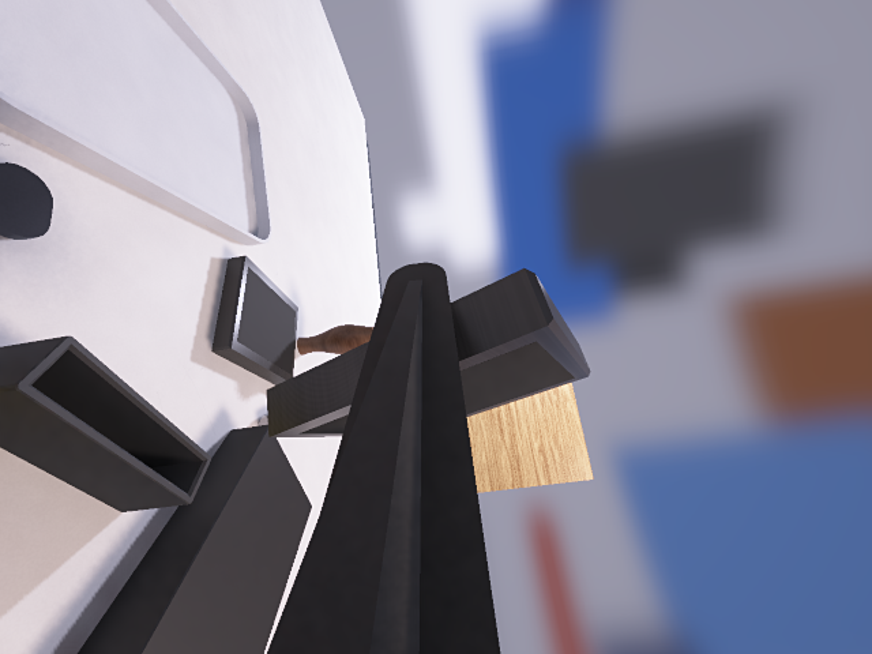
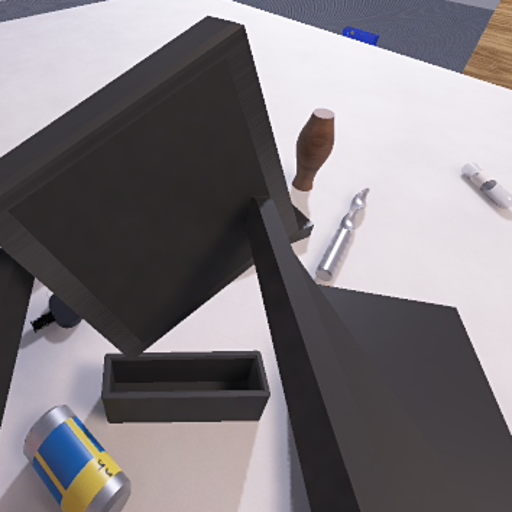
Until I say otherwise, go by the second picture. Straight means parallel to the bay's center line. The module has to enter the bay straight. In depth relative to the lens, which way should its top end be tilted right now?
Away from the lens
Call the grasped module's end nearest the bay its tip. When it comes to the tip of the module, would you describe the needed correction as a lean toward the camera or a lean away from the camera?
Toward
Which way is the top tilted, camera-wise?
Toward the camera.
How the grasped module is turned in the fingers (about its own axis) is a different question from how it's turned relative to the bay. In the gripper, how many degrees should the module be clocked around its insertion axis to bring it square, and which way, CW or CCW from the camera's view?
28° CW
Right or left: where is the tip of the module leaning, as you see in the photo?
right
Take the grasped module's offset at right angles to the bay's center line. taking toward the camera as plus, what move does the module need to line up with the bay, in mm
-2 mm
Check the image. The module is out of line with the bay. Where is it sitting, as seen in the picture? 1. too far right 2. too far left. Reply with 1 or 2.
1
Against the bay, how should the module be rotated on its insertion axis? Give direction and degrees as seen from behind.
Clockwise 27°
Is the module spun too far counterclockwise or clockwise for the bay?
Counterclockwise
